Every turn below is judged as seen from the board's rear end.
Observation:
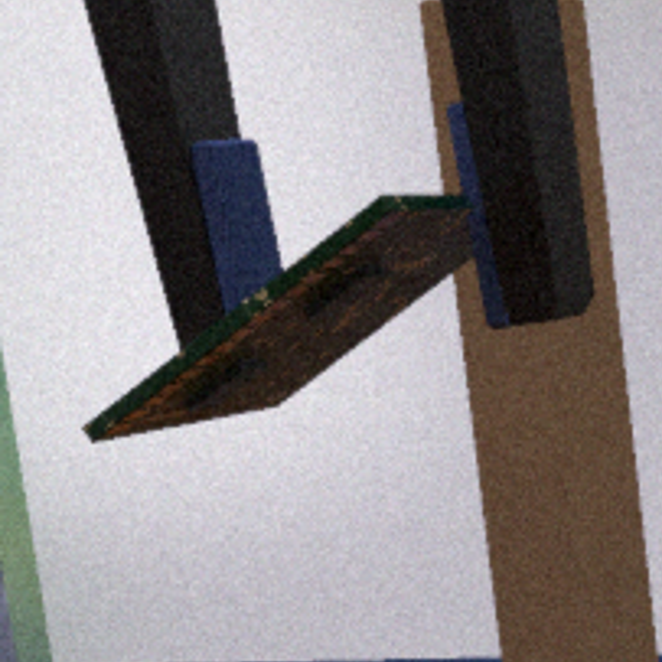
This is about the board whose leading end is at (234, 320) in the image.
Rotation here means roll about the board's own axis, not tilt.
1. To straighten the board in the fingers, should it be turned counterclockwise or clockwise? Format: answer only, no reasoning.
counterclockwise
